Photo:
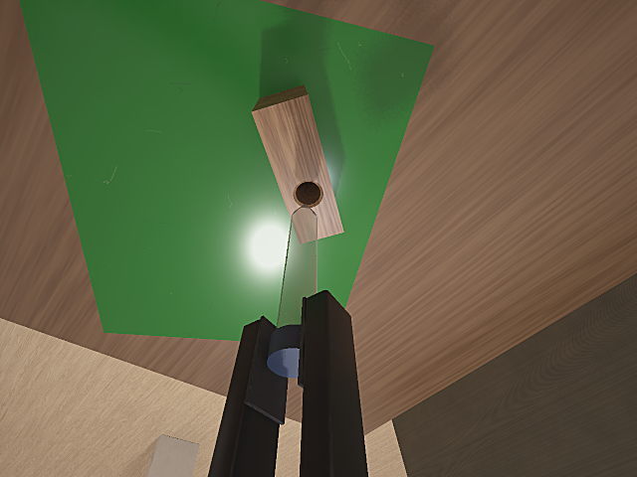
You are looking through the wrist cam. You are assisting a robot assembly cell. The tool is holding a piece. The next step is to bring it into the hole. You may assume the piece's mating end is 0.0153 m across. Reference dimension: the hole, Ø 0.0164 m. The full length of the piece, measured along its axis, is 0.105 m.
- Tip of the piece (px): [305, 206]
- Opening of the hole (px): [308, 194]
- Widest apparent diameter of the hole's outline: 25 px
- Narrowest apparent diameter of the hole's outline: 23 px
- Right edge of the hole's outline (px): [320, 193]
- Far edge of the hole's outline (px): [309, 205]
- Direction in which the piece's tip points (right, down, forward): [0.00, -0.60, 0.80]
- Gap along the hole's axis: 12.5 mm
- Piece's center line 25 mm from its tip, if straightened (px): [307, 227]
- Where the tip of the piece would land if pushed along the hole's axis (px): [304, 198]

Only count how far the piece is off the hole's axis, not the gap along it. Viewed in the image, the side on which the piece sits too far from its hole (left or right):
Left

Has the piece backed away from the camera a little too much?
Yes

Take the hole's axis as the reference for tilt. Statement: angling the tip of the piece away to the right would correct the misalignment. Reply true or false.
false

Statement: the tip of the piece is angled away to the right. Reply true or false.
true

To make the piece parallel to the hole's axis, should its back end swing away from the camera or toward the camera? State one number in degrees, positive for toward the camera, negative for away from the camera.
+4

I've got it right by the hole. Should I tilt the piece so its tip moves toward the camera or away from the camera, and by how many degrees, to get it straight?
Tip away from the camera, 4°
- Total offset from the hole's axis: 3.8 mm
